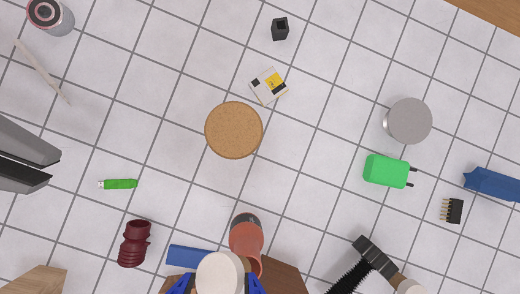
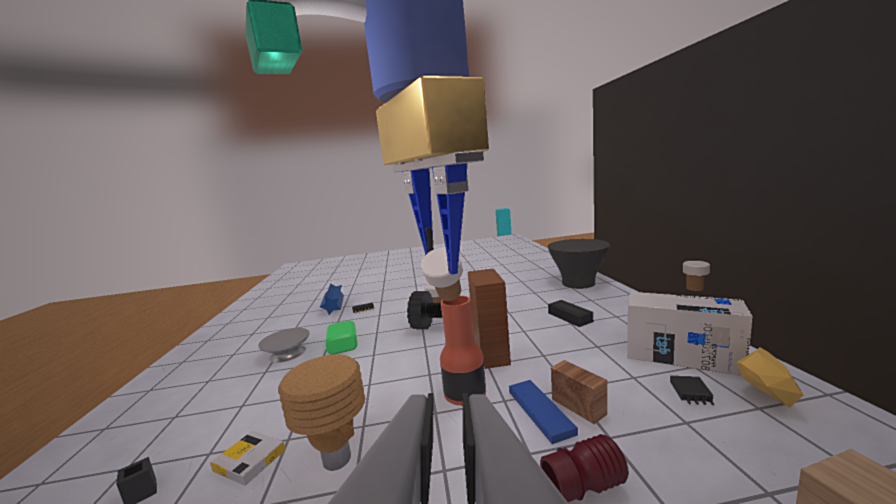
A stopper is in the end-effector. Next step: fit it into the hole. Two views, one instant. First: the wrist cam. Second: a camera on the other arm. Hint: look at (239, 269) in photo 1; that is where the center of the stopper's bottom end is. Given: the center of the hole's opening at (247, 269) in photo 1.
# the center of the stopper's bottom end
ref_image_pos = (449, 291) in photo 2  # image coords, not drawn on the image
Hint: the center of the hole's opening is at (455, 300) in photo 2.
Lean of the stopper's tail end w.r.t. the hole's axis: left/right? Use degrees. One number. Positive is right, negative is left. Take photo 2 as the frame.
-7
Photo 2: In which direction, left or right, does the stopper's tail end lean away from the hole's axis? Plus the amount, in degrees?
Left, 7°
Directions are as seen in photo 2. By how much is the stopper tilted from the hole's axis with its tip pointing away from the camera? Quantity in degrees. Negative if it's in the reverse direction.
32
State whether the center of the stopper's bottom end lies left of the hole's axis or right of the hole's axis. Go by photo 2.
Left
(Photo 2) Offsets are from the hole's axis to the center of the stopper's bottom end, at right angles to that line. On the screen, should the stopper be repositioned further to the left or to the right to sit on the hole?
It should be repositioned further to the right.
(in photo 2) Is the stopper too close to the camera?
Yes.
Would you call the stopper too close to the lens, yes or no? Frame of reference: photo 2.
Yes
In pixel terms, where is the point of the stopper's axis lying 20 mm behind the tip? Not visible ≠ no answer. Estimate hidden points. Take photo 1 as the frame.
(227, 274)
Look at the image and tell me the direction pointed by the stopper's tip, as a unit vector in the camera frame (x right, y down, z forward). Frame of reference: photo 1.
[0.34, 0.34, 0.88]
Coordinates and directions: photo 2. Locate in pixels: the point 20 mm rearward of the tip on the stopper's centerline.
(444, 275)
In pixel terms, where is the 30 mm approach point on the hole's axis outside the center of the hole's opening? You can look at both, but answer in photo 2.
(451, 265)
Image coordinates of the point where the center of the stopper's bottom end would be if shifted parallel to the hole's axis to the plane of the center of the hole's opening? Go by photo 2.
(451, 304)
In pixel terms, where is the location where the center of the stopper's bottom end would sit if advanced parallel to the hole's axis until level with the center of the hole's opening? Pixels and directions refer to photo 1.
(239, 260)
